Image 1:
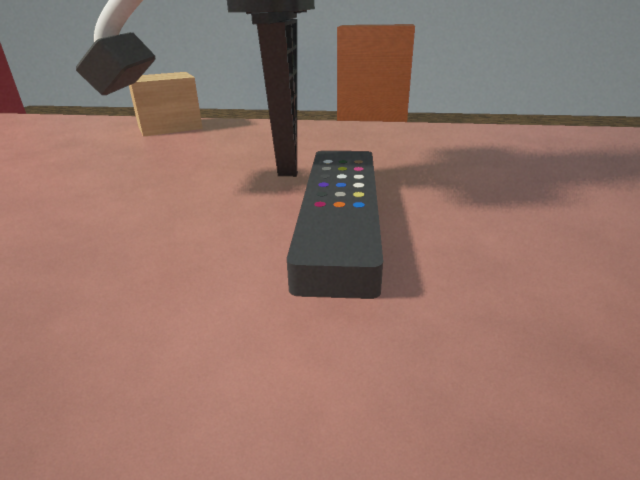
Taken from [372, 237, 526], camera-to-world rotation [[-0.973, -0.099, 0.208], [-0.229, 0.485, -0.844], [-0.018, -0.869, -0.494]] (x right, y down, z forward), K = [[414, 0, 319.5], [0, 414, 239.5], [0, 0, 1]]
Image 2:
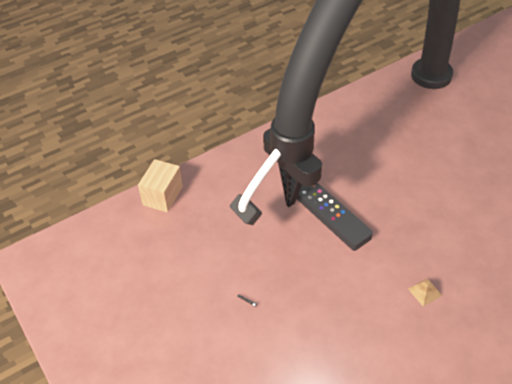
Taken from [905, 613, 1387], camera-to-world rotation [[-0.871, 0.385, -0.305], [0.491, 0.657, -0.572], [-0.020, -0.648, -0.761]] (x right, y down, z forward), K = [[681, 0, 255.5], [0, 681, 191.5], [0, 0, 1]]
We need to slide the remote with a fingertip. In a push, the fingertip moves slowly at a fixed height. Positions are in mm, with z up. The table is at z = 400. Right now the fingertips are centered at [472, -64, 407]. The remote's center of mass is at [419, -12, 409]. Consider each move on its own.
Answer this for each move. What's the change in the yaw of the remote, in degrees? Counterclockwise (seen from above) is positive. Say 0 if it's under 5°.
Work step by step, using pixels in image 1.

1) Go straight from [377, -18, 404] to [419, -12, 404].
Center of mass: [340, 205]
Path: [403, 212] to [340, 211]
The line of the push goes through the center of mass.
That leaves almost no lever to turn it.
Answer: 0

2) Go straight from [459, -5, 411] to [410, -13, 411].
Center of mass: [340, 205]
Path: [280, 202] to [354, 203]
The line of the push goes through the center of mass.
That leaves almost no lever to turn it.
Answer: 0

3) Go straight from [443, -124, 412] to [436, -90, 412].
Center of mass: [340, 205]
Path: [337, 149] to [338, 162]
The line of the push goes through the center of mass.
That leaves almost no lever to turn it.
Answer: 0

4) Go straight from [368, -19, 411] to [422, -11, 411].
Center of mass: [340, 205]
Path: [419, 203] to [336, 202]
The line of the push goes through the center of mass.
That leaves almost no lever to turn it.
Answer: 0
